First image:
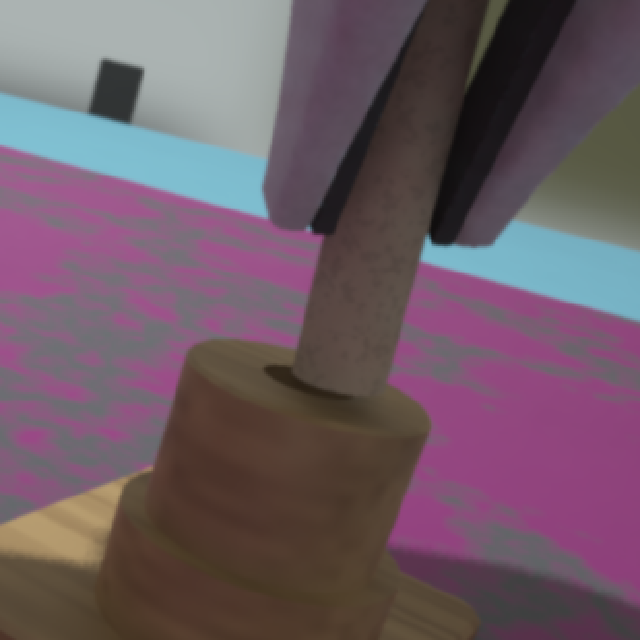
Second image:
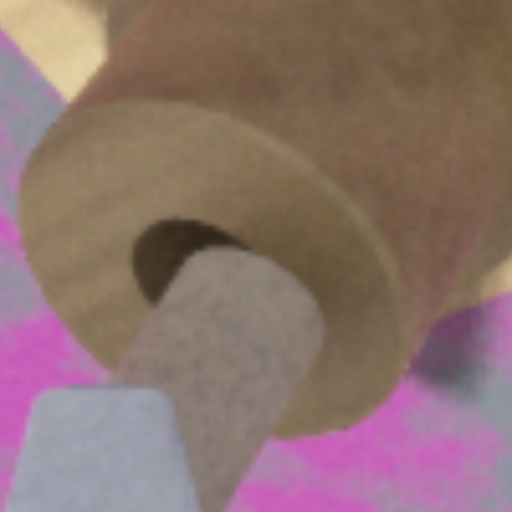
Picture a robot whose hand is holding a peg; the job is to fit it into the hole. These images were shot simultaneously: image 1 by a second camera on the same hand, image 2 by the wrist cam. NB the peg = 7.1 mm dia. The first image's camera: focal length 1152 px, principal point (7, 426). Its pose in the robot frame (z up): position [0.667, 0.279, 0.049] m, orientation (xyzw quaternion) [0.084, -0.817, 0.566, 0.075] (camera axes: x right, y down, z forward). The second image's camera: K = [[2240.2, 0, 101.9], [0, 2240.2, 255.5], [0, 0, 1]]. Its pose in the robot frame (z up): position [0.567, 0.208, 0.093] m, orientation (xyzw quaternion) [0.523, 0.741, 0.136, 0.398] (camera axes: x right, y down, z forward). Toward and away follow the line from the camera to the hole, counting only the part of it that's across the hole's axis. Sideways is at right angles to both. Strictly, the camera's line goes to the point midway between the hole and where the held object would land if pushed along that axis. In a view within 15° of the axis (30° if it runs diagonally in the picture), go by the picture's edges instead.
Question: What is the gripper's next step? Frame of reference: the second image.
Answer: Tilt the peg's tail end 5 degrees toward the camera, pivoting on its tip. Move the peg 2 mm left and 2 mm away from the camera. Then guide it straight in.
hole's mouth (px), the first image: (308, 381)
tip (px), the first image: (337, 380)
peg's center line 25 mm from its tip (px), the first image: (423, 41)
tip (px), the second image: (251, 307)
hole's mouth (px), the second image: (204, 283)
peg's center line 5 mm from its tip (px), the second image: (202, 386)
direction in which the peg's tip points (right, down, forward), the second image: [0.46, -0.66, 0.58]
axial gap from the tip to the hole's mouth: 1 mm
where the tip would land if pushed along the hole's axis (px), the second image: (264, 288)
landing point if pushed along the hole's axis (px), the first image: (332, 396)
